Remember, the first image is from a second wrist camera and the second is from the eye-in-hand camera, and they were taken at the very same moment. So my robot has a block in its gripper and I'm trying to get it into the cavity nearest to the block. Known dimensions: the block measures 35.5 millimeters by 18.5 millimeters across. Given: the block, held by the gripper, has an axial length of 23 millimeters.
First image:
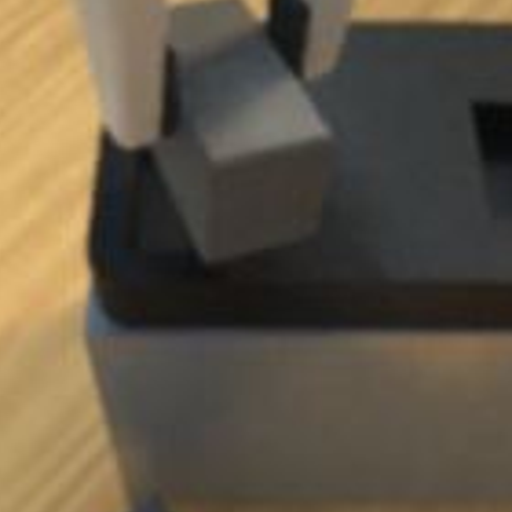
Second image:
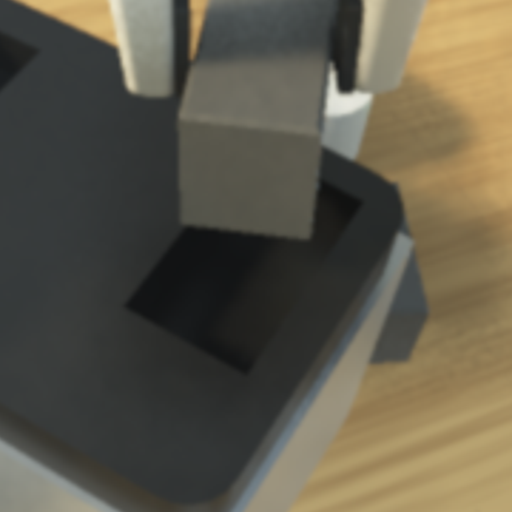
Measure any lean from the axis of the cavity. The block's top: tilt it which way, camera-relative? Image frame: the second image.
Toward the camera.
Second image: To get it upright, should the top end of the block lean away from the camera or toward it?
toward
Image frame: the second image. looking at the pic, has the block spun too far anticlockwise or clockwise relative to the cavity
anticlockwise
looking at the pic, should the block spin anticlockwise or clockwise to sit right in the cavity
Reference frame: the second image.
clockwise
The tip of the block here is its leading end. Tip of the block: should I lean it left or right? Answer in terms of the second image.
Left.
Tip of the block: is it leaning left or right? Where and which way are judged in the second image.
Right.
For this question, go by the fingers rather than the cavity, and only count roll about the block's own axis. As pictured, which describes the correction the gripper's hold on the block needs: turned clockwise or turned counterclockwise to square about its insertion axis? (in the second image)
It needs to be turned counterclockwise.
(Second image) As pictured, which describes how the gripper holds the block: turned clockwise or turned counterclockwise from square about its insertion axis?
It's held turned clockwise from square.
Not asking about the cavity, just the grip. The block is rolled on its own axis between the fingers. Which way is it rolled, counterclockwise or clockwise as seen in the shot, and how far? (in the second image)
Clockwise, 10.8°
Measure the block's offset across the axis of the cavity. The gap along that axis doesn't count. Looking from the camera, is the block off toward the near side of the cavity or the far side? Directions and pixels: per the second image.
Far side
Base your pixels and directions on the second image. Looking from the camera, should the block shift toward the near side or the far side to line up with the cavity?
Near side
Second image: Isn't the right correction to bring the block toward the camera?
Yes
